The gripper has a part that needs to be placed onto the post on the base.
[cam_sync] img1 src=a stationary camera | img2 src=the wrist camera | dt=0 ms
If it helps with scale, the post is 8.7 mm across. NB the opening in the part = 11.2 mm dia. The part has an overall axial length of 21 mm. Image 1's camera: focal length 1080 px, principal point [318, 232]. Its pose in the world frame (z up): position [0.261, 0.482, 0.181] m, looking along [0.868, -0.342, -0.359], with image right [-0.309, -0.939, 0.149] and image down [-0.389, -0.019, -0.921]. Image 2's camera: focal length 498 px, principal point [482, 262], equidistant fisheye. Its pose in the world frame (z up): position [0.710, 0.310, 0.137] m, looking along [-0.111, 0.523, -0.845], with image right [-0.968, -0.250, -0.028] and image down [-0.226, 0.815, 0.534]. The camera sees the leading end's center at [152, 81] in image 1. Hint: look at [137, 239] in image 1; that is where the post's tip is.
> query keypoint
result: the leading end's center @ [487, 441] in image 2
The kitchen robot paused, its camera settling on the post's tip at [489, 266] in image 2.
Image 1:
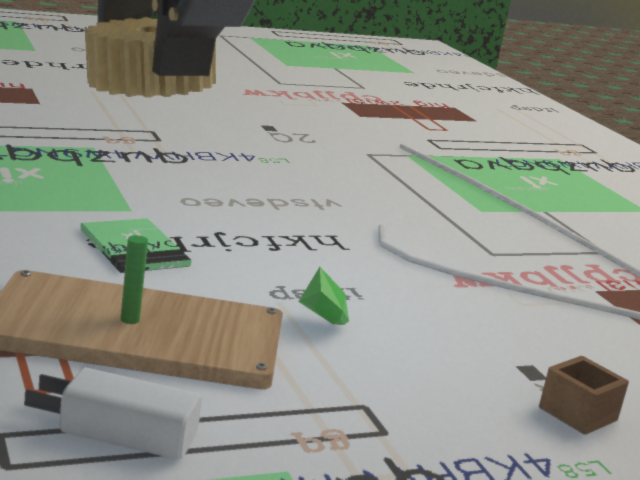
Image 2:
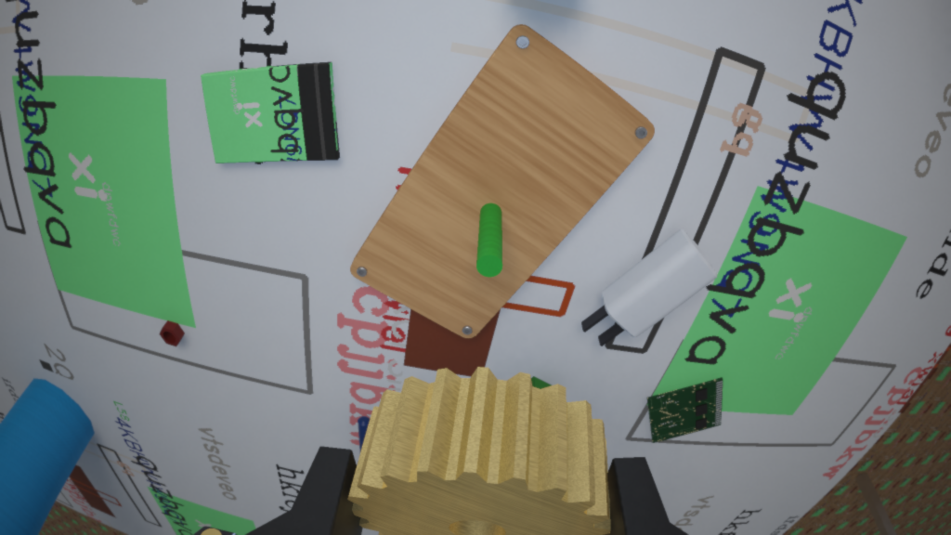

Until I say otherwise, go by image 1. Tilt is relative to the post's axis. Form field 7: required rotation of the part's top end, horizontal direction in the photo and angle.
Right, 7°

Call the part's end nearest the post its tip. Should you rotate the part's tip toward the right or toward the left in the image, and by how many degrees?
Toward the left, 7°

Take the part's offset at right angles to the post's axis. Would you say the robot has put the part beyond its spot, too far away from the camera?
No

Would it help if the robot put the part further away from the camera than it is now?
Yes

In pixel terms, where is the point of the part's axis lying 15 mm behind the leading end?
[151, 45]

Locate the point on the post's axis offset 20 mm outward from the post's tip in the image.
[142, 195]

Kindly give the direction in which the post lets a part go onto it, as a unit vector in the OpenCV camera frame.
[-0.15, 0.92, 0.36]

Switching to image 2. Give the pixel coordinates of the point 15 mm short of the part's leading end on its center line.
[480, 502]

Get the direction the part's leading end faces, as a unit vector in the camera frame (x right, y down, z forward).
[0.10, -0.62, 0.78]

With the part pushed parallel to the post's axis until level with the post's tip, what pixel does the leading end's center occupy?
[491, 268]

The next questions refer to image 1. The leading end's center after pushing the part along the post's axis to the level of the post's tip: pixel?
[137, 239]

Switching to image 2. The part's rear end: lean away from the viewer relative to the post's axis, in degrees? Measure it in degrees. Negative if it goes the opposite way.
+6

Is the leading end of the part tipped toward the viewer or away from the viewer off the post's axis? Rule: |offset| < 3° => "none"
toward
